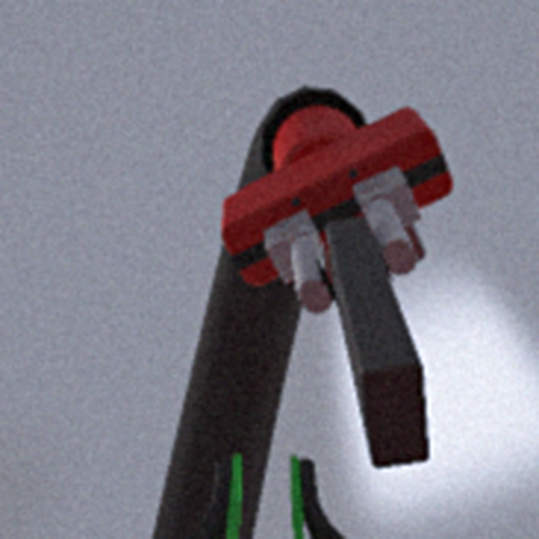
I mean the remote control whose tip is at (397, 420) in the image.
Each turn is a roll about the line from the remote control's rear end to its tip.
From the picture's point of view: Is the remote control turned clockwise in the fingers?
yes
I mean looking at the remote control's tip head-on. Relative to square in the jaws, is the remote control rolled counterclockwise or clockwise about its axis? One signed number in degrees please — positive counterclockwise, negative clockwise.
-18
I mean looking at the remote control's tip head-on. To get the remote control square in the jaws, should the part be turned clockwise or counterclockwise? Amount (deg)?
counterclockwise, 18 deg
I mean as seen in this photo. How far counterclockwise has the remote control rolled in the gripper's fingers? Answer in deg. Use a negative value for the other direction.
-18
